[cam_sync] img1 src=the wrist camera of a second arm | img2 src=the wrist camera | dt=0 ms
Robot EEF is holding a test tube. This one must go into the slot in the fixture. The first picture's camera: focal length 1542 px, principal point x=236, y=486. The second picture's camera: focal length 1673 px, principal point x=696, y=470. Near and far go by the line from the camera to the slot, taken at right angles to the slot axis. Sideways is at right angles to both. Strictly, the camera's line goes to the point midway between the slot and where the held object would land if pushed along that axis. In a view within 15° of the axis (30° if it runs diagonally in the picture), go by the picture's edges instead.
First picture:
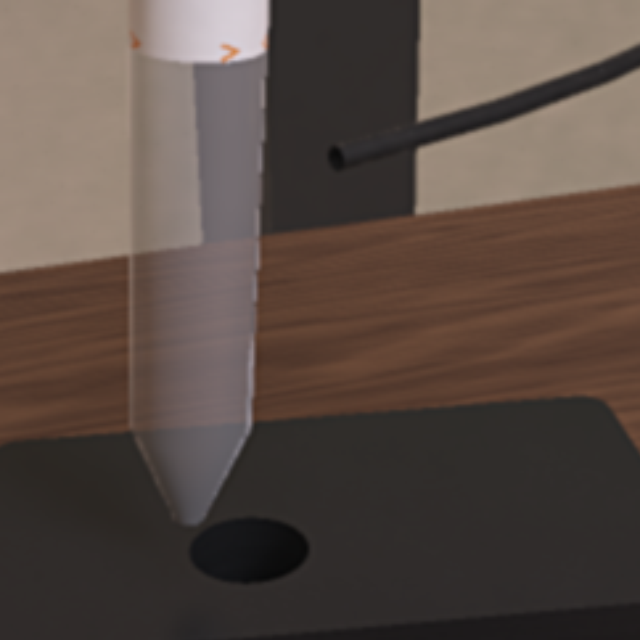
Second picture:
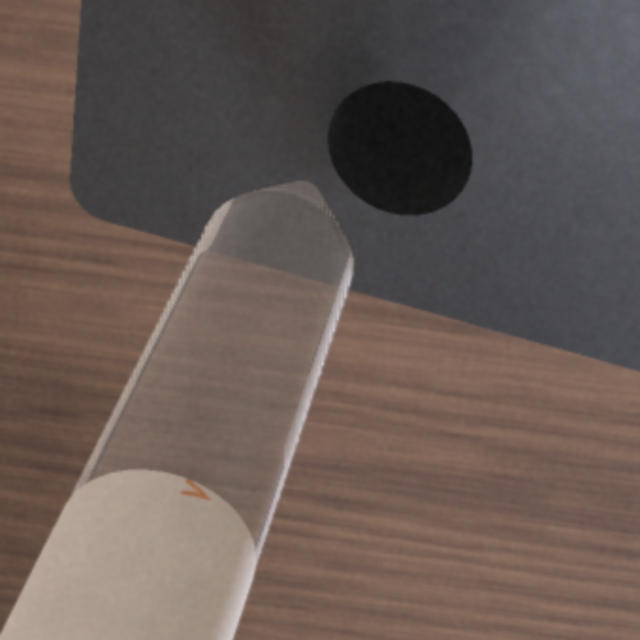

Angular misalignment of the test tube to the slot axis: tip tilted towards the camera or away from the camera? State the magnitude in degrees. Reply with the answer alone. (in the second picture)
2 deg away

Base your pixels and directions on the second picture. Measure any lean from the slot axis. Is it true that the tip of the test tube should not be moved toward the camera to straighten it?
No

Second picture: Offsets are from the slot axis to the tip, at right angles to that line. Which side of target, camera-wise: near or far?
Far.

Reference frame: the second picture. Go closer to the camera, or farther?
Closer.

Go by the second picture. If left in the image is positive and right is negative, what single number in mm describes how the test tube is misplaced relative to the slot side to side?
+5.0 mm

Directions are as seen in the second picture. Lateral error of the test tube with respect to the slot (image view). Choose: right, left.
Left

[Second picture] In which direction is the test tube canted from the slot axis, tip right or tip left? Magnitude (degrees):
4 deg left
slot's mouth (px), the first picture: x=249, y=549
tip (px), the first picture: x=188, y=517
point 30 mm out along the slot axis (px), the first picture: x=238, y=272
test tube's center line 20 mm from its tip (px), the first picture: x=192, y=327
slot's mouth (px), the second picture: x=400, y=150
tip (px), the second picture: x=303, y=196
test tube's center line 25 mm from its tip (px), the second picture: x=234, y=363
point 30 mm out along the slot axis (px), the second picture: x=304, y=341
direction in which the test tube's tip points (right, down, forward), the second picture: [0.00, -0.59, 0.81]
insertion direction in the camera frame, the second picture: [0.08, -0.59, 0.80]
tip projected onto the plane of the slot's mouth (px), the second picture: x=323, y=162
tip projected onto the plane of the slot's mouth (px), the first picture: x=191, y=571
